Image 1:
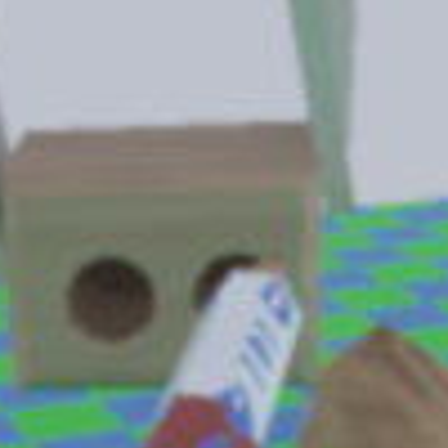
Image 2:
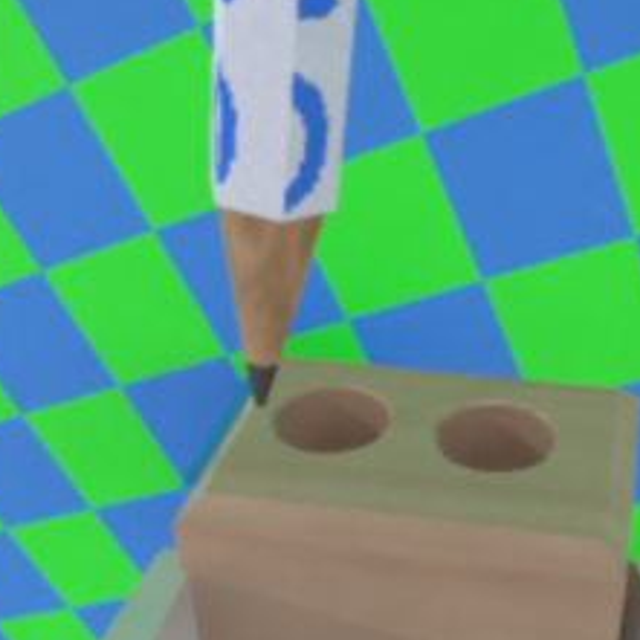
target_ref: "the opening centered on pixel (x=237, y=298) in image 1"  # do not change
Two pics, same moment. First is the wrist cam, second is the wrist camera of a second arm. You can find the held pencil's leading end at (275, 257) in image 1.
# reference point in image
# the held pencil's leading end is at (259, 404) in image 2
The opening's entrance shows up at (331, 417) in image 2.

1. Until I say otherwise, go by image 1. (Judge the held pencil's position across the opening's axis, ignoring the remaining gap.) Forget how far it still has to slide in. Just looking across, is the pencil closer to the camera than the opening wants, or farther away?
closer
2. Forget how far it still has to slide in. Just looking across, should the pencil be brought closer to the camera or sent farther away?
farther away
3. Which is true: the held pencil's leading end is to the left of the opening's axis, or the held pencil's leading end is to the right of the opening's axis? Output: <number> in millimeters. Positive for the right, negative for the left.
+5.1
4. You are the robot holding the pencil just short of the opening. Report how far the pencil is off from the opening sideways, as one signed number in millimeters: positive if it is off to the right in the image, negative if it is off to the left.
+5.1 mm
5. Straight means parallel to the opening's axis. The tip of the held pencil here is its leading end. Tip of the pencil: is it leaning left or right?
Right.
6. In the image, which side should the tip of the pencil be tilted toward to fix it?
Left
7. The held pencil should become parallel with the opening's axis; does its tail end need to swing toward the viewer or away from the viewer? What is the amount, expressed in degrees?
Toward, 2°
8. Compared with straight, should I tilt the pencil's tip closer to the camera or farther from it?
Farther from the camera.
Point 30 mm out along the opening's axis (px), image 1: (240, 374)
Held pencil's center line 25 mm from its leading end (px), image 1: (248, 327)
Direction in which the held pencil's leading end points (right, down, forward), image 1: [0.25, -0.46, 0.85]
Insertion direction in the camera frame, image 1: [0.10, -0.42, 0.90]
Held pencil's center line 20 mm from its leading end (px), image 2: (272, 197)
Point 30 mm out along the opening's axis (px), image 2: (307, 113)
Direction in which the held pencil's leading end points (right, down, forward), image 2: [-0.14, 0.78, 0.61]
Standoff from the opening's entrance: 5.3 mm
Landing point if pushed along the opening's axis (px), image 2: (265, 450)
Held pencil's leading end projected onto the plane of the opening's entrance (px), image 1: (274, 246)
